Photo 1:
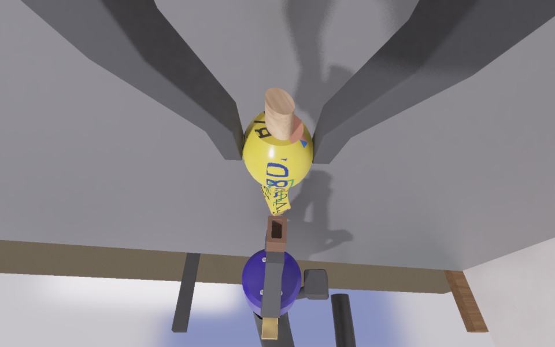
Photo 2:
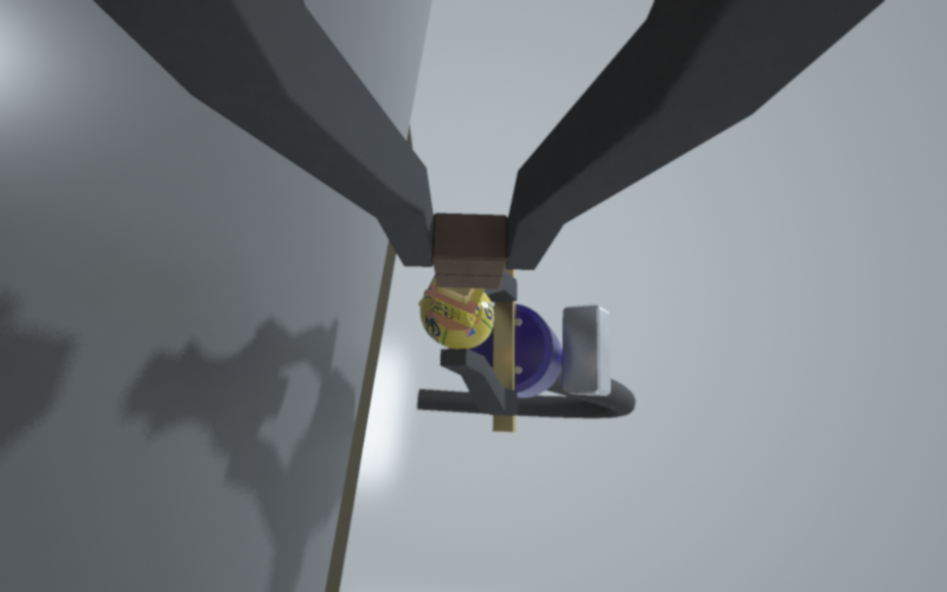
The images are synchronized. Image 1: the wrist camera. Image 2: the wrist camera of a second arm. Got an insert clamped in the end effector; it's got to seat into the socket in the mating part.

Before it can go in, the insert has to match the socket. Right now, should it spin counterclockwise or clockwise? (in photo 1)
clockwise
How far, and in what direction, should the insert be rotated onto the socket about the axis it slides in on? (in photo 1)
23 degrees clockwise
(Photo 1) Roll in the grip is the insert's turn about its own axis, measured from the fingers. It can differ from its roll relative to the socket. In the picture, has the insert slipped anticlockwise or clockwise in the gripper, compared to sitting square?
anticlockwise
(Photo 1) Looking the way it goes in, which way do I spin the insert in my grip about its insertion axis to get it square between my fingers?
Clockwise
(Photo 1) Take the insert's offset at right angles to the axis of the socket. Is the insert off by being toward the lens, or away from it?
Away from the lens, 5.2 mm.
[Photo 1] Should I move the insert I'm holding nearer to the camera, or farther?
I should move it nearer.
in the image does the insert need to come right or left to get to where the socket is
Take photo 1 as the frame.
right
